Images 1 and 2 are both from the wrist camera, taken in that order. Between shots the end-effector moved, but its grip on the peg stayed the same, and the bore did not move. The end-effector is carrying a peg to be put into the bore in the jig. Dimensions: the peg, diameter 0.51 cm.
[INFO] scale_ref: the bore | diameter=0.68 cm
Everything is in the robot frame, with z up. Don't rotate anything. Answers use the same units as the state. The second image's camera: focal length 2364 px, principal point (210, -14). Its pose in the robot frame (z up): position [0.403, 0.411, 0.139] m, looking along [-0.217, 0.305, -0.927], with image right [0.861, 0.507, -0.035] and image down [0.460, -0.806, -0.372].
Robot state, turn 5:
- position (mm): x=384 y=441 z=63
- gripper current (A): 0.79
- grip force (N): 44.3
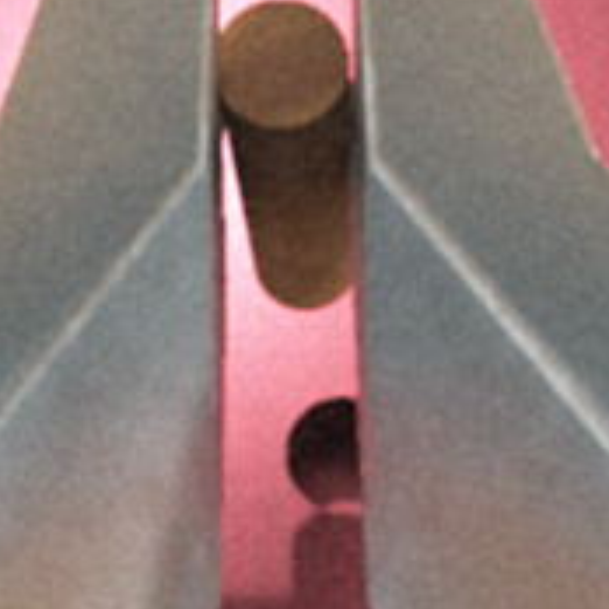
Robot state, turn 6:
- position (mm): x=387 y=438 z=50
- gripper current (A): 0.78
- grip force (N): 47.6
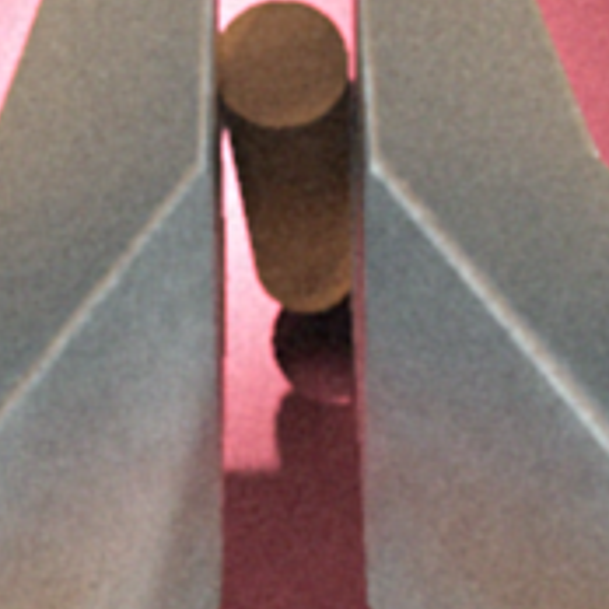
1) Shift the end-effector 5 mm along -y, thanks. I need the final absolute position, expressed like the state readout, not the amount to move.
x=387 y=433 z=50

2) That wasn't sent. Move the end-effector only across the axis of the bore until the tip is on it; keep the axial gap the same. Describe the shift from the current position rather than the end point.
x=2 y=0 z=0

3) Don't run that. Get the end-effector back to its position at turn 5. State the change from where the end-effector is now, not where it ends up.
x=-3 y=3 z=13
